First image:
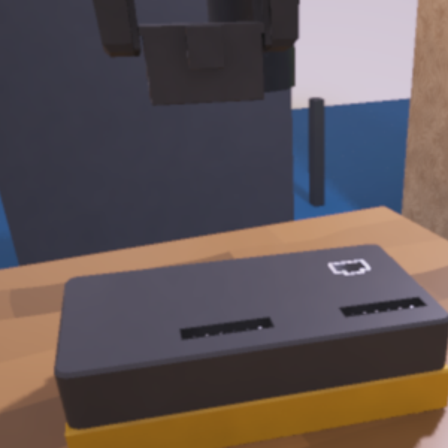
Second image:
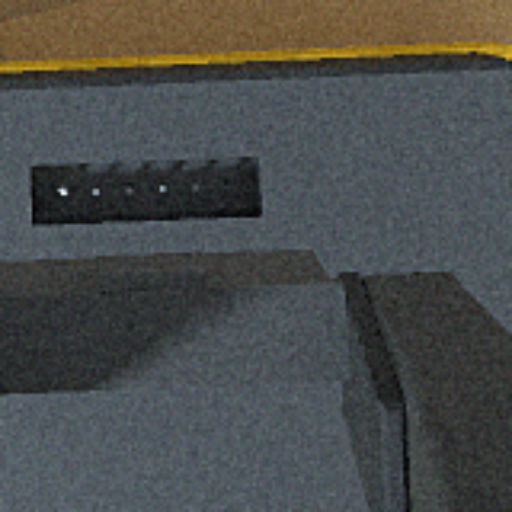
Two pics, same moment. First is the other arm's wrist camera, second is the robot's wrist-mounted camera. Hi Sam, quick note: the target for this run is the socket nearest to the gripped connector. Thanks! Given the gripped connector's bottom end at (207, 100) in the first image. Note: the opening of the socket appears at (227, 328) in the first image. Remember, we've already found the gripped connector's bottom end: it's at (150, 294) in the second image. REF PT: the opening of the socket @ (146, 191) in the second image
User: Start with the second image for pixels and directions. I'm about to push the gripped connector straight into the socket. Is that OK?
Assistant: Yes. It's lined up and straight, so guide it straight in.
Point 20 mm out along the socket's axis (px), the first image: (222, 268)
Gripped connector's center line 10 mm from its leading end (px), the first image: (203, 57)
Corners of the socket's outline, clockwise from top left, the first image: (179, 328), (269, 316), (274, 327), (181, 340)
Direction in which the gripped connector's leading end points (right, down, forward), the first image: [0.00, 0.85, 0.53]
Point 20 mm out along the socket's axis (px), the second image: (147, 215)
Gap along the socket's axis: 66.3 mm
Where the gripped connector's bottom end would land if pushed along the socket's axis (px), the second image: (146, 191)
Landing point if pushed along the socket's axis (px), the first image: (227, 328)
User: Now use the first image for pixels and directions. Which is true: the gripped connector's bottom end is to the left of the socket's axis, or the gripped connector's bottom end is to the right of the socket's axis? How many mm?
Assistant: 0.0 mm
